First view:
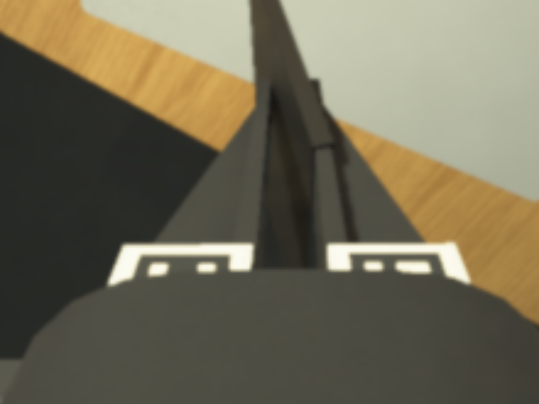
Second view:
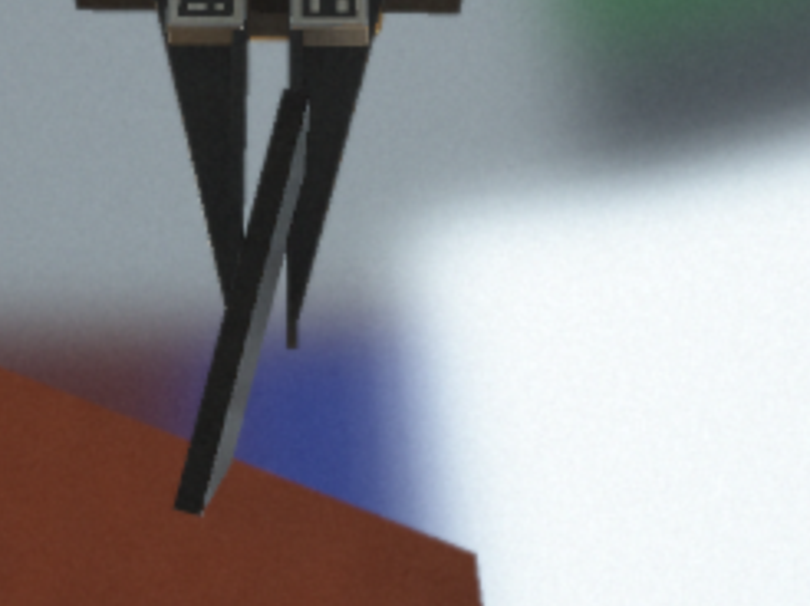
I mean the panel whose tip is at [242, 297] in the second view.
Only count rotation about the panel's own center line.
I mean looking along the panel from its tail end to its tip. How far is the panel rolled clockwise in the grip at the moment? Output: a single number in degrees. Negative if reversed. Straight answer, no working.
-14.1
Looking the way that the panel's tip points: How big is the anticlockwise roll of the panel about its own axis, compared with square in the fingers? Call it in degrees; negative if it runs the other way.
14.1
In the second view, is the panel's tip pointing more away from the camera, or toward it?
Toward
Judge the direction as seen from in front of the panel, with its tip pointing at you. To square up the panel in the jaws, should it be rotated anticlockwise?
Yes
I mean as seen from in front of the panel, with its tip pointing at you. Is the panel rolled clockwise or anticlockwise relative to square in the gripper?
Clockwise
